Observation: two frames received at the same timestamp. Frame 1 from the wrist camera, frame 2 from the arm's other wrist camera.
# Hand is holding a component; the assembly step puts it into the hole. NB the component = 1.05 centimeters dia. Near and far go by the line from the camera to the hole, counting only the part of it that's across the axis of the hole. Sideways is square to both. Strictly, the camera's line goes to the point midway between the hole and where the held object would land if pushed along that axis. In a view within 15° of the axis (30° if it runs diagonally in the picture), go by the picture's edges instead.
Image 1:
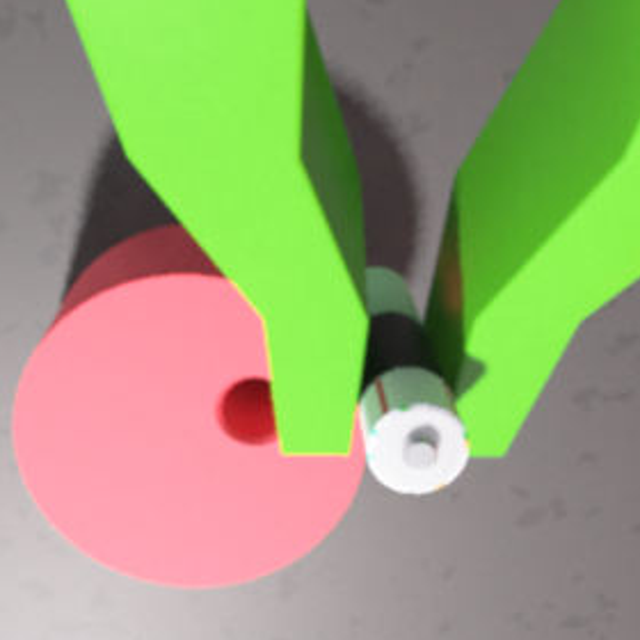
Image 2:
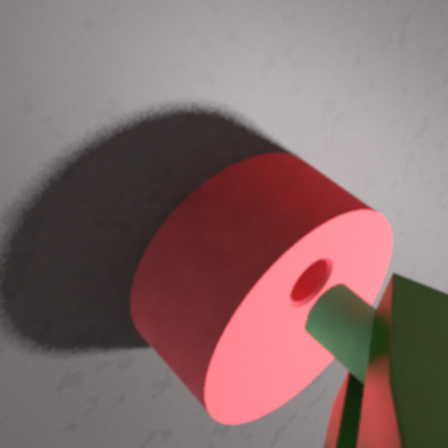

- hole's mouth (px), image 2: [311, 282]

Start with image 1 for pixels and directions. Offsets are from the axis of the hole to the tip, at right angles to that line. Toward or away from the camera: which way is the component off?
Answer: Toward the camera
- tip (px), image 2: [325, 307]

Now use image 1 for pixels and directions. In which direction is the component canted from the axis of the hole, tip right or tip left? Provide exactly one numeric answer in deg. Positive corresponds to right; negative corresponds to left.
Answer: -1
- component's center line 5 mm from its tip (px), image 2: [344, 323]
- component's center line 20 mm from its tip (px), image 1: [390, 356]
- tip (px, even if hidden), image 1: [374, 300]
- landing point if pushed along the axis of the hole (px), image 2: [245, 238]
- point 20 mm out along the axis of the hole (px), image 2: [370, 331]
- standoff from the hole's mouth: 23.0 mm
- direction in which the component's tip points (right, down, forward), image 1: [-0.01, -0.37, 0.93]
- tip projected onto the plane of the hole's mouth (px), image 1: [361, 251]
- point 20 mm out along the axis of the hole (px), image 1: [252, 467]

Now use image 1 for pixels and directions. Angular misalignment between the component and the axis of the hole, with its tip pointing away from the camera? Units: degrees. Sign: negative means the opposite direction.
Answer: 0
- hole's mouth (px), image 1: [255, 410]

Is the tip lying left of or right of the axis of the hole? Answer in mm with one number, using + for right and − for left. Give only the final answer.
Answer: 20.2

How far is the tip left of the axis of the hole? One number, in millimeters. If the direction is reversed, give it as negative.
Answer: -20.2
